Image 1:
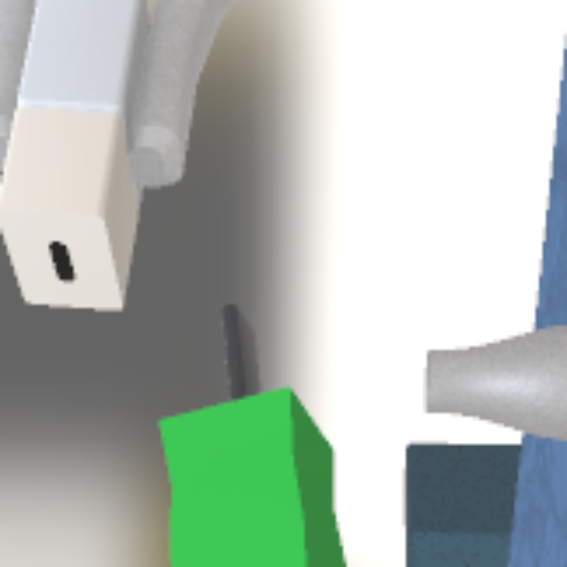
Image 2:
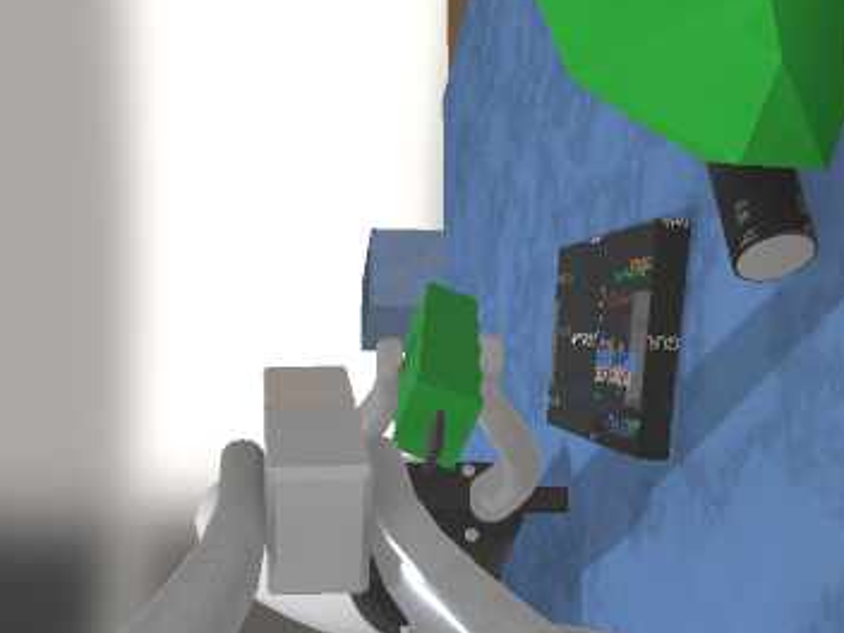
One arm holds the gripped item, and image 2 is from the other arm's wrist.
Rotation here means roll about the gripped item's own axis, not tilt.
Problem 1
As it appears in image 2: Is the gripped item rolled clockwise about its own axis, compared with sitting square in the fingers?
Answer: Yes

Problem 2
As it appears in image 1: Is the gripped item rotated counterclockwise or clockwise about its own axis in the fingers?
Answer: Counterclockwise
